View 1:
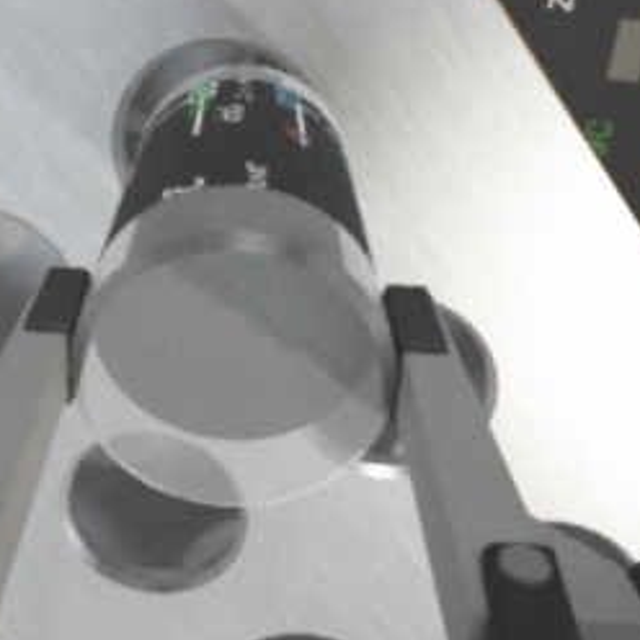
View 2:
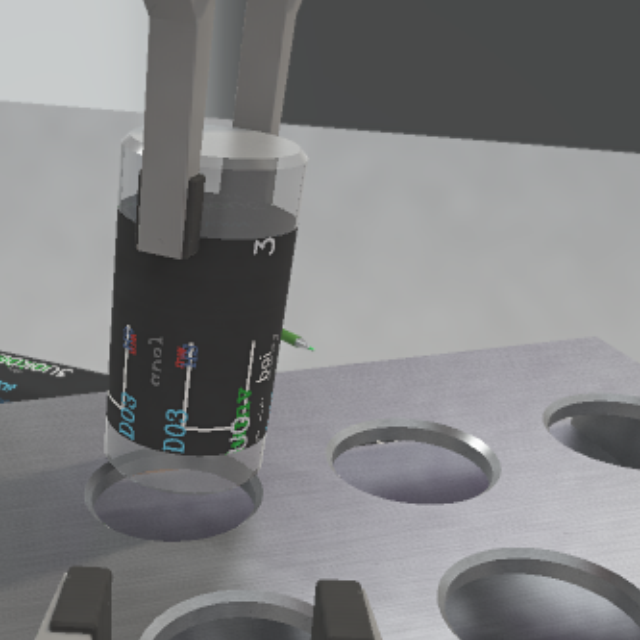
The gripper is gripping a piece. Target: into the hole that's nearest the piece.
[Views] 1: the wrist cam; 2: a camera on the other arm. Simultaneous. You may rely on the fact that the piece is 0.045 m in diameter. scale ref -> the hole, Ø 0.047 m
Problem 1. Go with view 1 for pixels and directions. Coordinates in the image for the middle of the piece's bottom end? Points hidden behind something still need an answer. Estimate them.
x=241, y=160
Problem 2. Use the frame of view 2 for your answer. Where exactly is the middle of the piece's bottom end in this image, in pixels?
x=182, y=457
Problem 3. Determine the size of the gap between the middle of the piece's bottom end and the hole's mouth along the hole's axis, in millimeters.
7.6
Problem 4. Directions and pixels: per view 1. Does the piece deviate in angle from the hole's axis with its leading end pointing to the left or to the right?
left
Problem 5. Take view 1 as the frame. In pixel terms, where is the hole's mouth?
x=219, y=147
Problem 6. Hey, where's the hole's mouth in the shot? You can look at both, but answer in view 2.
x=173, y=489
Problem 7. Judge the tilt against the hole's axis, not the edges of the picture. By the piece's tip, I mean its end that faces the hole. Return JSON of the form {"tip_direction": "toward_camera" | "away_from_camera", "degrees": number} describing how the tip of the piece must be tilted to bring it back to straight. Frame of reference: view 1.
{"tip_direction": "away_from_camera", "degrees": 3.4}
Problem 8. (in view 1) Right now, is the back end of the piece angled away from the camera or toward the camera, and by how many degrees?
Away from the camera, 3.4 degrees
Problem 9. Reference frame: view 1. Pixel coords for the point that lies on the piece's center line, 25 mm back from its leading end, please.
x=239, y=204
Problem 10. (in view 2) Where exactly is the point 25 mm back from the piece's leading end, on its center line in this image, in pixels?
x=191, y=377
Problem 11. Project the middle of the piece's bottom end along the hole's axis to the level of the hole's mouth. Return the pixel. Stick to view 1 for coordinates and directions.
x=244, y=151
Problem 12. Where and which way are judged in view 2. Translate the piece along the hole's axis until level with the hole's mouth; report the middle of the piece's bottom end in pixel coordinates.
x=182, y=480
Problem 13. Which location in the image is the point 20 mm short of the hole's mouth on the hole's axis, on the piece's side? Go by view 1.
x=209, y=173
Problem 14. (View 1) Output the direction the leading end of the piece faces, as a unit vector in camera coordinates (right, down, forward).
[0.07, -0.38, 0.92]
